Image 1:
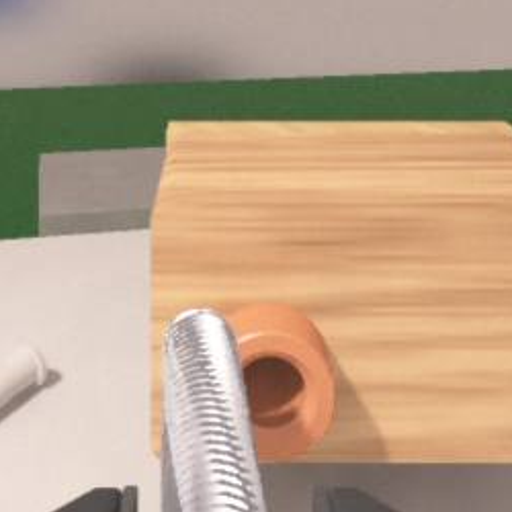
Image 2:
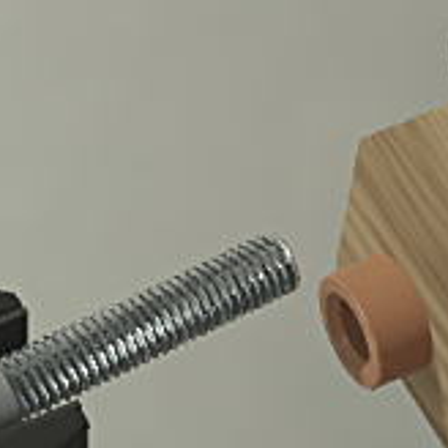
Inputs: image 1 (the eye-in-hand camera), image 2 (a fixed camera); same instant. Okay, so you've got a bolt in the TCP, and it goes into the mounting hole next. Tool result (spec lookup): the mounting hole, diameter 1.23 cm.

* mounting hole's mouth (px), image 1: (270, 398)
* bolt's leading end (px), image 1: (199, 344)
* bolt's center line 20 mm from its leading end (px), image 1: (205, 412)
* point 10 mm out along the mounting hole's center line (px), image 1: (274, 433)
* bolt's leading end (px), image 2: (282, 260)
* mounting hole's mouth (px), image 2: (348, 333)
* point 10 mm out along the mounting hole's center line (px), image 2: (299, 354)
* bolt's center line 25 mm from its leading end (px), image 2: (160, 319)
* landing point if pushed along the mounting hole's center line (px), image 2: (323, 244)
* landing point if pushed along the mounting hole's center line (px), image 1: (200, 320)
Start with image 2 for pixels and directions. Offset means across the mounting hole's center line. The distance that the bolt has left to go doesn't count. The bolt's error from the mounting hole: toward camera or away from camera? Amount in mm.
Toward camera, 6.4 mm.
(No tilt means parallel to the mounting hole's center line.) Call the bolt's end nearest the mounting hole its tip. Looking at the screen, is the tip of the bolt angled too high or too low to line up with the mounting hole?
Too high
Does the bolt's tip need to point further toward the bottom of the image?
Yes
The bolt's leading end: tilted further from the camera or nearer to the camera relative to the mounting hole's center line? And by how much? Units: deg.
3° further
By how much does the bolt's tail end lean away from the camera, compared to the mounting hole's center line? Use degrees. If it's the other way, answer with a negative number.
-3
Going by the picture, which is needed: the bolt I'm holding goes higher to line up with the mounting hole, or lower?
lower
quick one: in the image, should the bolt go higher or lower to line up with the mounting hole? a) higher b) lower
b
